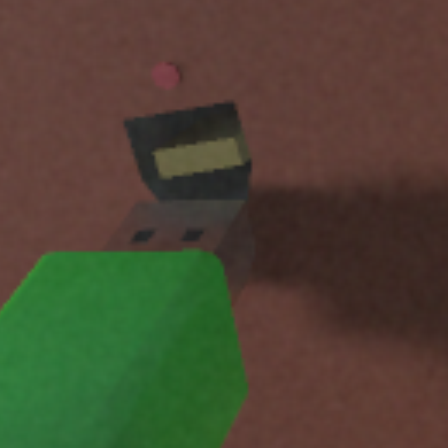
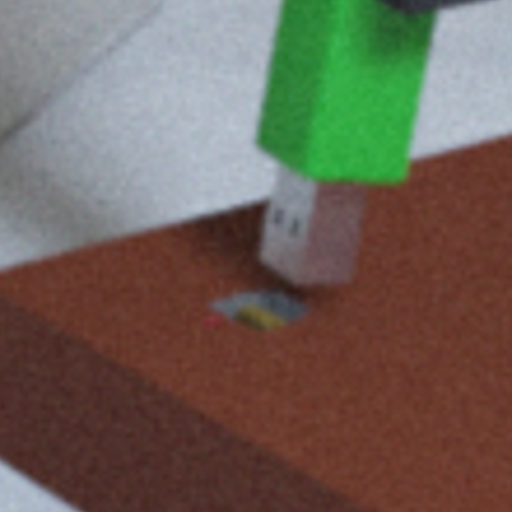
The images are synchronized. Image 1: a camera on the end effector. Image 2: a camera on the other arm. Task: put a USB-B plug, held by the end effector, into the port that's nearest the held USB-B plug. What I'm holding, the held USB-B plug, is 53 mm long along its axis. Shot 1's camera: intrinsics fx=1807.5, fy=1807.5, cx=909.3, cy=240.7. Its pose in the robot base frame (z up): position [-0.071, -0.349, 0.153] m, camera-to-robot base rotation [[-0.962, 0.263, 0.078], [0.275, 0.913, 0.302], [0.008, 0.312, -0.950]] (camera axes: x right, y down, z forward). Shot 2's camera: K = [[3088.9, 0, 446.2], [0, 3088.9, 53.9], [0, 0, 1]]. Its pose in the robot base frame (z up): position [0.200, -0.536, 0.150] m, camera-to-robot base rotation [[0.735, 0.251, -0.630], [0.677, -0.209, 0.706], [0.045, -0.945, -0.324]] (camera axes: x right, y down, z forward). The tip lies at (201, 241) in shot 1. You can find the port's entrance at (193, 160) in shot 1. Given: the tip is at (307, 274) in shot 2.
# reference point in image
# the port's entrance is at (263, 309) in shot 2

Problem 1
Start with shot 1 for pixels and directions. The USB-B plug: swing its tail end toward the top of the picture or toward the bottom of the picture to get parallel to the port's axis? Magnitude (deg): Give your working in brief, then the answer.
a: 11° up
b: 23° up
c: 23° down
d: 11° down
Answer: Tip at (201, 241)
20 mm back along its center line: (108, 389)
If it were straight, that would be at (89, 337)
The difference has a component of 54.7 px toward the bottom of the picture
At about 14.33 px/mm, that's 54.7 / 14.33 = 3.8 mm
Its tail end leans asin(3.8 / 20) = 11° that way, so its tip points toward the top of the picture
Final answer: a

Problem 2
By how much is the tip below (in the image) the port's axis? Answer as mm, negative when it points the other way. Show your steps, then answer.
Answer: Tip at (201, 241), port at (193, 160)
Gap along the axis ≈ 2.6 mm
Pushed straight in, it lands at (213, 231)
Its miss has a component of 70.8 px toward the bottom of the picture
Scale that way ≈ 12.61 px/mm
Offset = 70.8 / 12.61 = 5.6 mm
Final answer: 5.6

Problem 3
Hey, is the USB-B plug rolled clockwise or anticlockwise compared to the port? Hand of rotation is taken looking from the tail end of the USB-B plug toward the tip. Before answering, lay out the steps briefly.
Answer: Across its tip, its midline runs from (147, 242) to (254, 240)
Matched to the port, that would run from (150, 250) to (252, 233)
So it's rolled about 10° clockwise
Final answer: Clockwise
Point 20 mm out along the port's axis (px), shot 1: (81, 243)
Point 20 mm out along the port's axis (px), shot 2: (268, 129)
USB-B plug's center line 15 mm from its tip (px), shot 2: (333, 137)
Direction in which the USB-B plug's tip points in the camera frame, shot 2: [-0.19, 0.96, 0.20]
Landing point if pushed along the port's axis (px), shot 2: (306, 297)

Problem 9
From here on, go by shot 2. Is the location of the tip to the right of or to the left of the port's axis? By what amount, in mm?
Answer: 4.5 mm right

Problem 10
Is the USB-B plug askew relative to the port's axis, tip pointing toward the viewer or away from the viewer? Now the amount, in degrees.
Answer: 7° toward

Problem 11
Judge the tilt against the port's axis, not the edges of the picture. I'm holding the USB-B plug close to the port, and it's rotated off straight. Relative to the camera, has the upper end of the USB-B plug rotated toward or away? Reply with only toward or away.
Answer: away

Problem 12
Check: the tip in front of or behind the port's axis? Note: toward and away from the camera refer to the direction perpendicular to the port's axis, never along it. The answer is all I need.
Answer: Behind
